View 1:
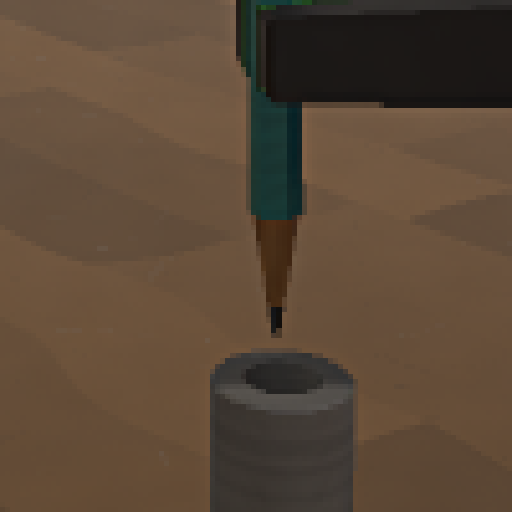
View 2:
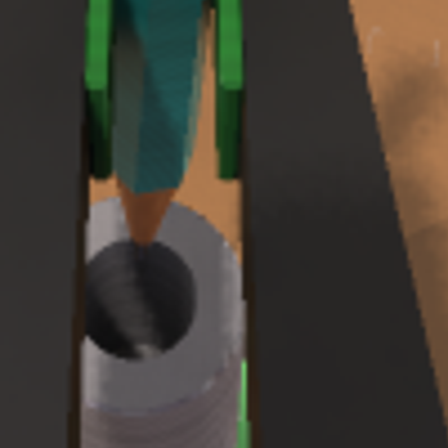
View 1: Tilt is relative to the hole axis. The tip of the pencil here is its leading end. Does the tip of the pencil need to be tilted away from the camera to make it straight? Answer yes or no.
yes
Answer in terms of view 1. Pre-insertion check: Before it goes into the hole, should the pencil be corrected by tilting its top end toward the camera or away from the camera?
Its top end should be tilted 3° toward the camera.
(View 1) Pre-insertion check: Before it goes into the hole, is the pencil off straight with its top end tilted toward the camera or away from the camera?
Its top end is tilted 3° away from the camera.
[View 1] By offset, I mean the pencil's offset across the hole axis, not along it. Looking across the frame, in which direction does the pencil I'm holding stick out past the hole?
To the left.
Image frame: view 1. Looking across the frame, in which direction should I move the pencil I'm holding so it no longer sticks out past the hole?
To the right.
